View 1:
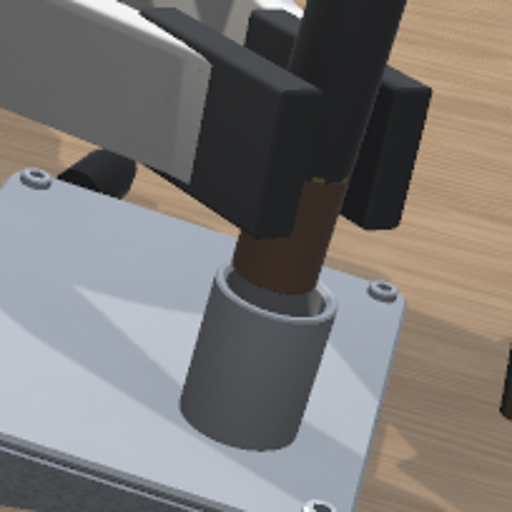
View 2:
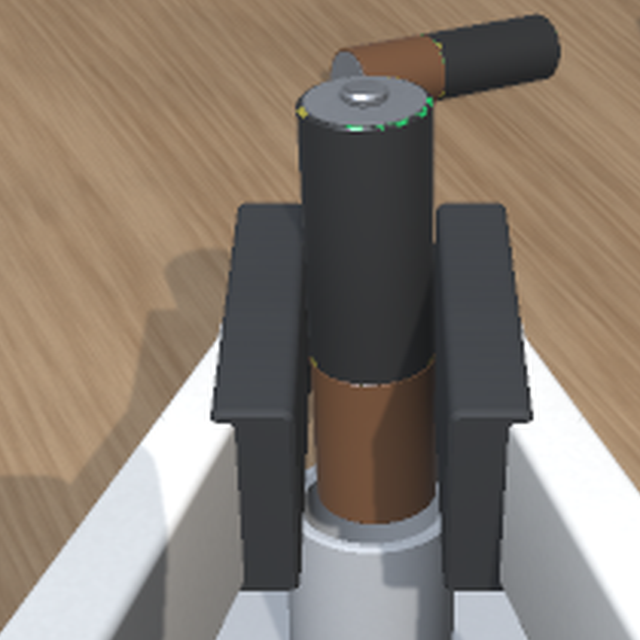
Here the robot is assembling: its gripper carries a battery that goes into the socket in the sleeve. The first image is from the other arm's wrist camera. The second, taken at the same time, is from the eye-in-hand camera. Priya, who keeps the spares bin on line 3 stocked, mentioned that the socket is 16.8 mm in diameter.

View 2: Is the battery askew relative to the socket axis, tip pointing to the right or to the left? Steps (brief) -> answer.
Tip at (377, 490)
50 mm back along its center line: (364, 99)
If it were straight, that would be at (378, 94)
The difference has a component of 13.4 px to the left
At about 9.64 px/mm, that's 13.4 / 9.64 = 1.4 mm
Its rear end leans asin(1.4 / 50) = 2° that way, so its tip points to the right
=> right

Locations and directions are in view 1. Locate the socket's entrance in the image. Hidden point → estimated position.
(277, 288)

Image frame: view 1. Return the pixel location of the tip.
(273, 274)

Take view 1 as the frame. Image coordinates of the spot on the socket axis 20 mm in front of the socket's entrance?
(311, 176)

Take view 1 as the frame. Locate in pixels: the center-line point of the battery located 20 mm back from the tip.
(308, 160)

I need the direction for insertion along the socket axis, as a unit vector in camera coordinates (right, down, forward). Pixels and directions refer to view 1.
[-0.26, 0.77, 0.58]

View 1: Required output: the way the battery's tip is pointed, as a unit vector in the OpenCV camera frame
[-0.27, 0.79, 0.55]

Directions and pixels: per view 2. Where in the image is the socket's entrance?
(371, 498)

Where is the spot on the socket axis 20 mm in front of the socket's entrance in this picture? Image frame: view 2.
(371, 354)

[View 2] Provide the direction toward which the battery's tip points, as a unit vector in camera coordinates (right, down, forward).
[0.03, 0.86, 0.51]

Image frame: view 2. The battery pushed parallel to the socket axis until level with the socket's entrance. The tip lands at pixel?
(377, 503)

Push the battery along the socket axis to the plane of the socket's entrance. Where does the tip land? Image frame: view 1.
(270, 285)

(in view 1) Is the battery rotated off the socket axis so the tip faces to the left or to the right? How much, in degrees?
0°
